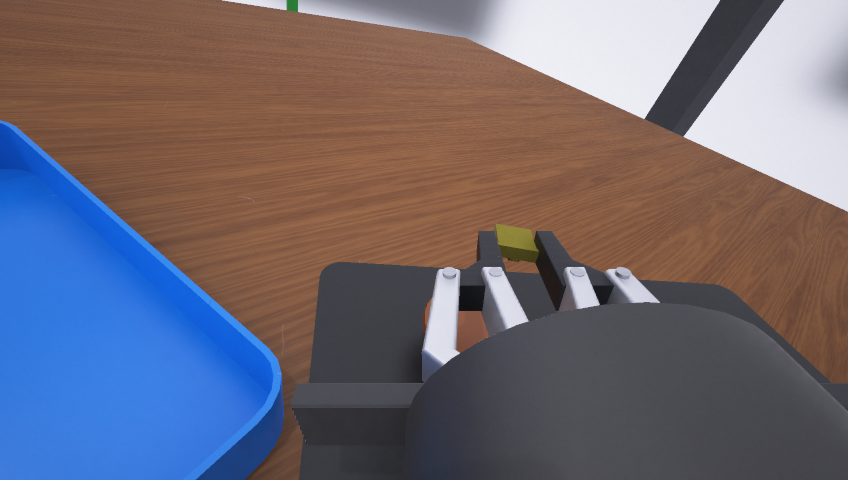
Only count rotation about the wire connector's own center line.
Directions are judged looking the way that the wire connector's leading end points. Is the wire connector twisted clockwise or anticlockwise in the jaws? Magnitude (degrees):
clockwise, 8°
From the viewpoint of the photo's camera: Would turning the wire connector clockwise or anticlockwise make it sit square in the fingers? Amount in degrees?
anticlockwise, 8°
